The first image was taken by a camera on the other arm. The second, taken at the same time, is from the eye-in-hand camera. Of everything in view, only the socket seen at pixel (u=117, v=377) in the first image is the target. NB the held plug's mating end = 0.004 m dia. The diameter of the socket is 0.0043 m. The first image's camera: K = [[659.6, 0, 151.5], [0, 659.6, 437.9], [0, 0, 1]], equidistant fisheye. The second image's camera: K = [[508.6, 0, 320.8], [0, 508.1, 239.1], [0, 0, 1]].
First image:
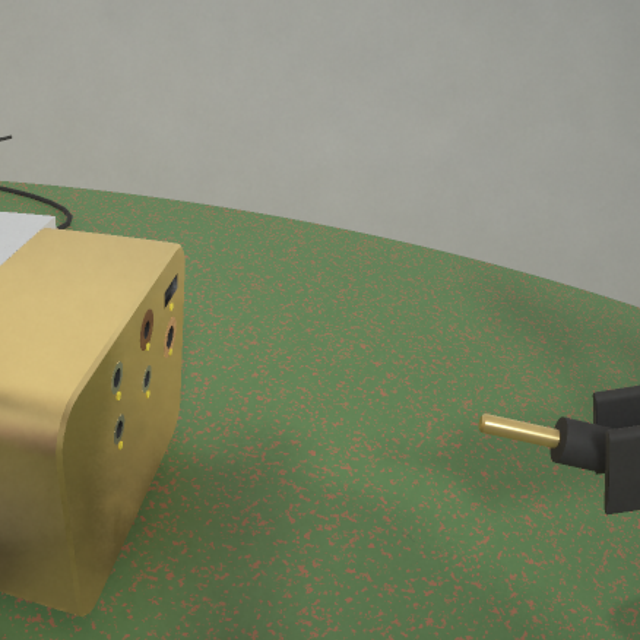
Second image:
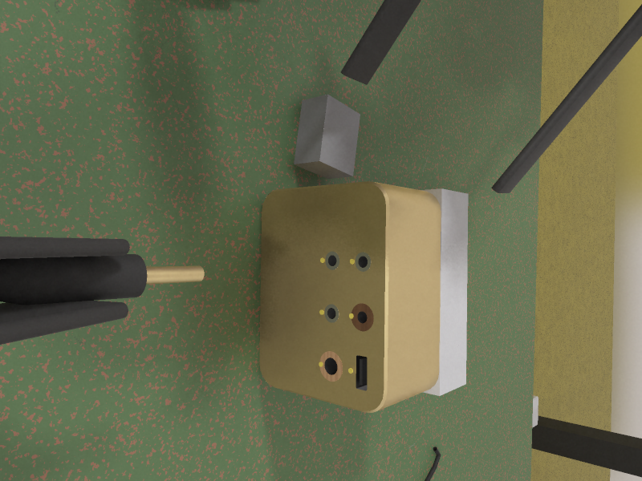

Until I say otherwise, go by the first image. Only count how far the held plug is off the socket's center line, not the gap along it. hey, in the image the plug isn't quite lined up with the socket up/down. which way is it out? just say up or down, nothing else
up
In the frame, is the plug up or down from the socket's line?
It's up from the line in the frame.
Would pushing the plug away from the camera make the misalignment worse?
No
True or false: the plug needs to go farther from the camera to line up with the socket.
True
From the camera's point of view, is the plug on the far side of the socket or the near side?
The near side
